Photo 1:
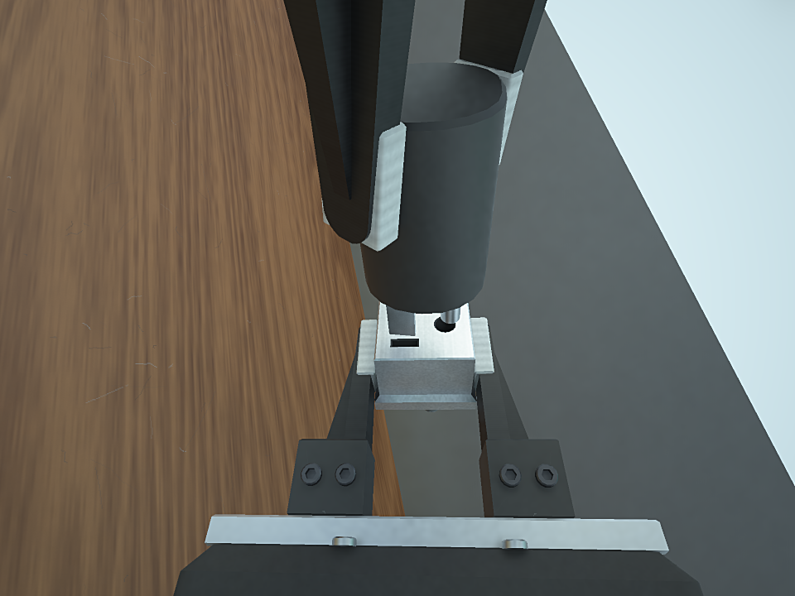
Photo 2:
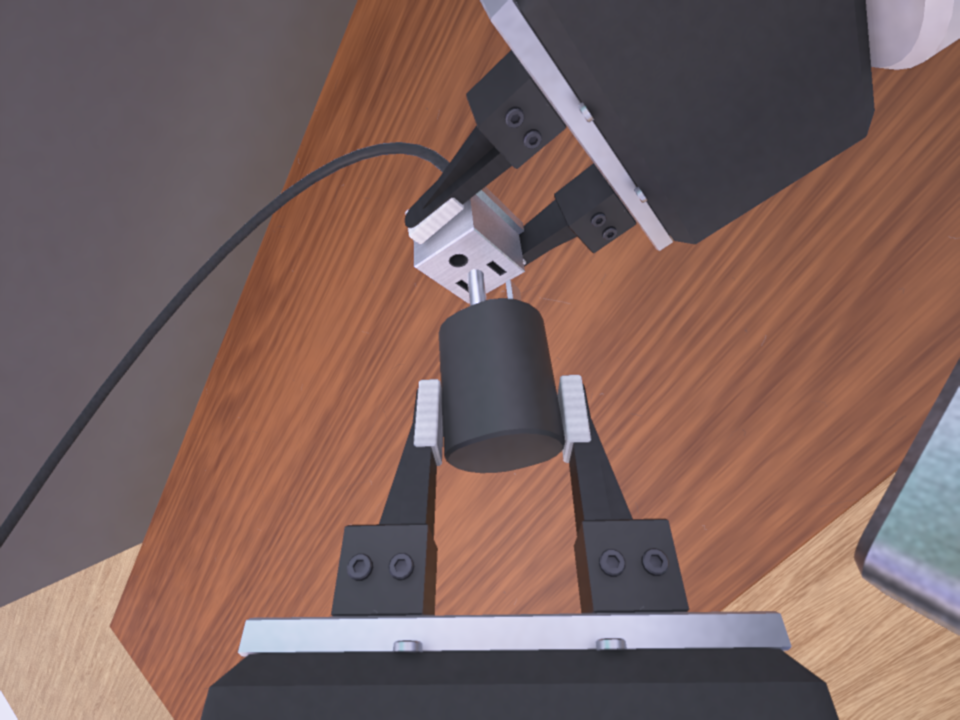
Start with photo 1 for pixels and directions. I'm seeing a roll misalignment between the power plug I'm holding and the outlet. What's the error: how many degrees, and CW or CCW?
7° CW

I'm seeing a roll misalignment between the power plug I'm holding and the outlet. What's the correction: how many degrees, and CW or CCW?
7° CCW

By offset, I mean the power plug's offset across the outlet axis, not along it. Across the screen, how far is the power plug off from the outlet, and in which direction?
1 mm to the right

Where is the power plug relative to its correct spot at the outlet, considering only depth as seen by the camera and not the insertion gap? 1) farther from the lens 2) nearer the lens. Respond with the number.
2

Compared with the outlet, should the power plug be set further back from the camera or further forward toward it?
Further back
